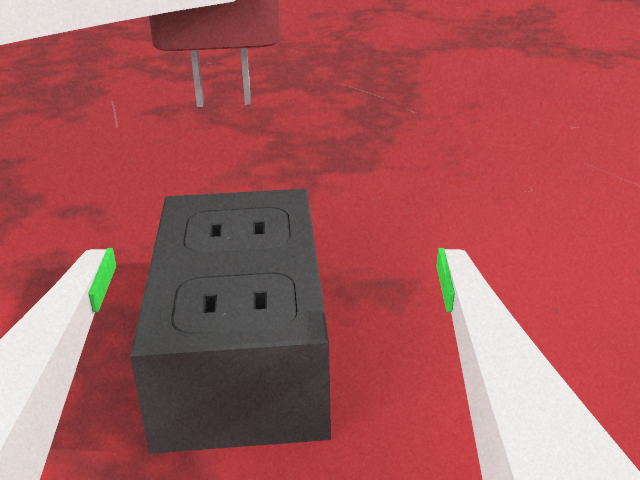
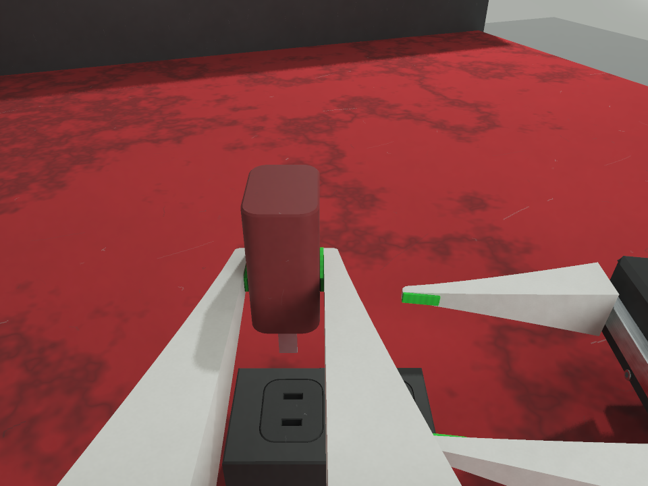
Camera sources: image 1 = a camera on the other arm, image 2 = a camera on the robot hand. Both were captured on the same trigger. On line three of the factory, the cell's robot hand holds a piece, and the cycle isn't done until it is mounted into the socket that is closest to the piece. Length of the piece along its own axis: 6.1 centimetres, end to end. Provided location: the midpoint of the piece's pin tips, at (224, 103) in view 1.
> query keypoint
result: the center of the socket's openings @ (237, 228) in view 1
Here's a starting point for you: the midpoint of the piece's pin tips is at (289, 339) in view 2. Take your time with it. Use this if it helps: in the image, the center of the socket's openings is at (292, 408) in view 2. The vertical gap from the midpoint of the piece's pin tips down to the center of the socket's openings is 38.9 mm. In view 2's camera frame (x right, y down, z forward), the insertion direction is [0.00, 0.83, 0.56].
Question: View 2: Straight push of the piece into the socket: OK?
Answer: Yes. It's lined up and straight, so push it straight in.
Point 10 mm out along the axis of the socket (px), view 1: (234, 198)
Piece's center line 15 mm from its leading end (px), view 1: (219, 47)
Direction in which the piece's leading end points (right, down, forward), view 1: [0.02, 0.86, 0.51]
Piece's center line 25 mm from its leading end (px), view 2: (286, 284)
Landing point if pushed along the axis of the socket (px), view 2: (292, 409)
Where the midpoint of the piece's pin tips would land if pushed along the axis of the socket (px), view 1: (236, 228)
